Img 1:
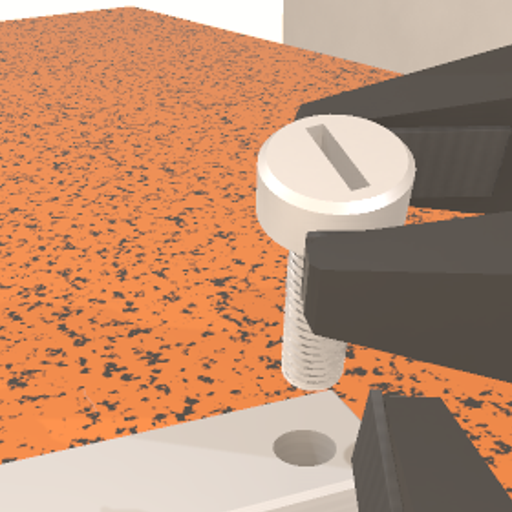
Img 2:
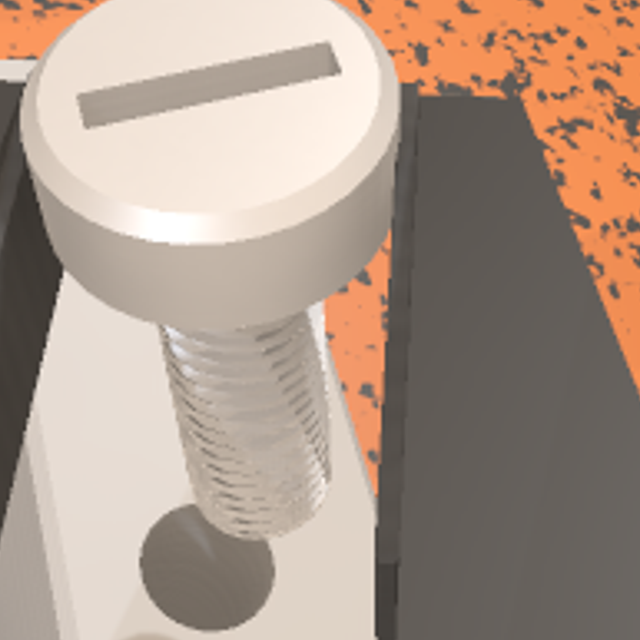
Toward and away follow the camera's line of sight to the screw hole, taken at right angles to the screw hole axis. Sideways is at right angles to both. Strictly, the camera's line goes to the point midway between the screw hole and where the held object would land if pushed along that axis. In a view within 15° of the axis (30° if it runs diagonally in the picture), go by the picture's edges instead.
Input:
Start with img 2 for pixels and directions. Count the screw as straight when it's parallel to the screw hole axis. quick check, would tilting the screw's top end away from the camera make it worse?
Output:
no
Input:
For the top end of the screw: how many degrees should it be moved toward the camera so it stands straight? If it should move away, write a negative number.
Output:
-8.2°
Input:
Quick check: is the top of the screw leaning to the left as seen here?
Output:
Yes.
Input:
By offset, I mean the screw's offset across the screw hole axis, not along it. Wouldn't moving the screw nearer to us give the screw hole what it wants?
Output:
No
